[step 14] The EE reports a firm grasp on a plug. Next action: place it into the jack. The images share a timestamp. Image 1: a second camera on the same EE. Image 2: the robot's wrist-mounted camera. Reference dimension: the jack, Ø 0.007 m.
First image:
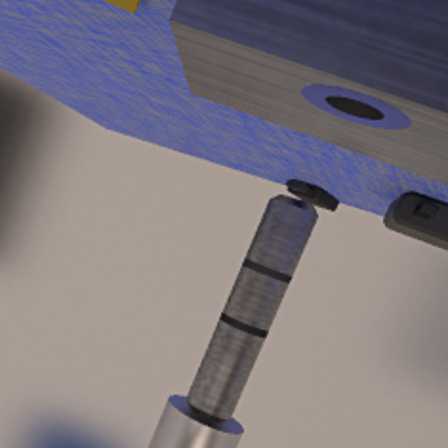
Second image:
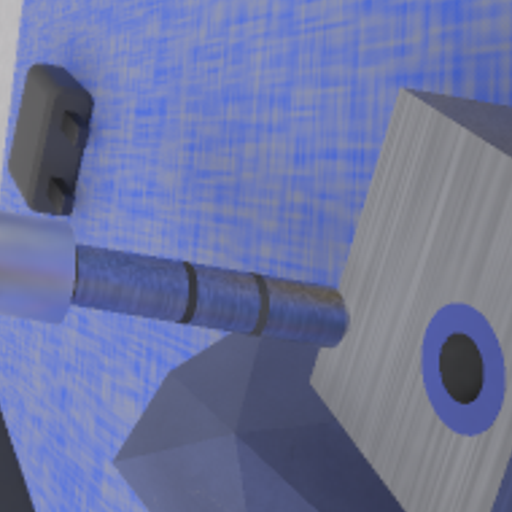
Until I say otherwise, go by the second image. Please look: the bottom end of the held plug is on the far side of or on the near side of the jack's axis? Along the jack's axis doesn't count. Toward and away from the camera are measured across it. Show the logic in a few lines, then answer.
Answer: The second image: leading end at (338, 318), jack at (461, 367)
The first image: leading end at (297, 200), jack at (354, 107)
Let g be the gap along the axis, d the offset away from the second image's camera, and s the offset downward in the second image
s ≈ -2.9 mm
In the second image it looks 11.0 mm out along the axis: 0.82 g + 0.57 d + 0.01 s = 11.0
In the first image it looks 12.3 mm out along the axis: 0.97 g + 0.23 d - 0.1 s = 12.3
Solving: g = 11.8 mm, d = 2.3 mm
Answer: Far side
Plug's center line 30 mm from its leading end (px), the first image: (205, 413)
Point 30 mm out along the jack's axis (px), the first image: (250, 339)
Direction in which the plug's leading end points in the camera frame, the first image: [0.35, -0.92, -0.15]
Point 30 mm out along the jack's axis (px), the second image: (180, 320)
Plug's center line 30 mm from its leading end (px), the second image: (60, 271)
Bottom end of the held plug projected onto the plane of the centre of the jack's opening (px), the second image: (447, 336)
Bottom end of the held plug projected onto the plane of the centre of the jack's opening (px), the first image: (337, 109)
